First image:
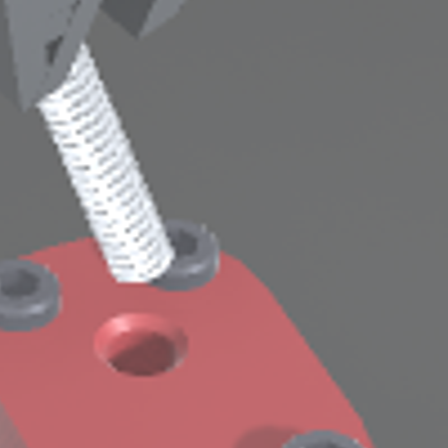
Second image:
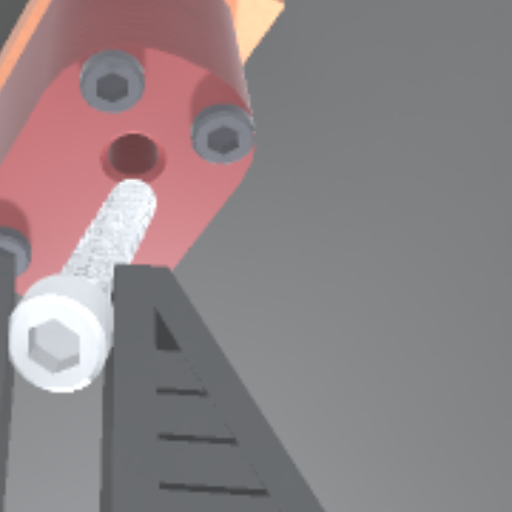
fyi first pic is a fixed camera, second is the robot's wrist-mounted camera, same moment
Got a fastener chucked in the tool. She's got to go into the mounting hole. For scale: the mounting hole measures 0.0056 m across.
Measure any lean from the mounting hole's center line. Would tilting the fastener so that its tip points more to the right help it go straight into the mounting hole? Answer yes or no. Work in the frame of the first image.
no
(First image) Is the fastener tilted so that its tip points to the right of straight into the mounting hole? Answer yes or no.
yes
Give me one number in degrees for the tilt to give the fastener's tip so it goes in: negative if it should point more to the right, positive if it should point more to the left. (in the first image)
+21.2°
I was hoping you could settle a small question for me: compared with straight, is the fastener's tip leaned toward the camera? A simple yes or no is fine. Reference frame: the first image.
Yes
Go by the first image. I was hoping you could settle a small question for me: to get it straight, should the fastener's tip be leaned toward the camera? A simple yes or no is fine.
No
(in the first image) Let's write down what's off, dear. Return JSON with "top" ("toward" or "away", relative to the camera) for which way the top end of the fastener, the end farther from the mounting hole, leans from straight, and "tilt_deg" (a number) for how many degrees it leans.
{"top": "away", "tilt_deg": 2.6}
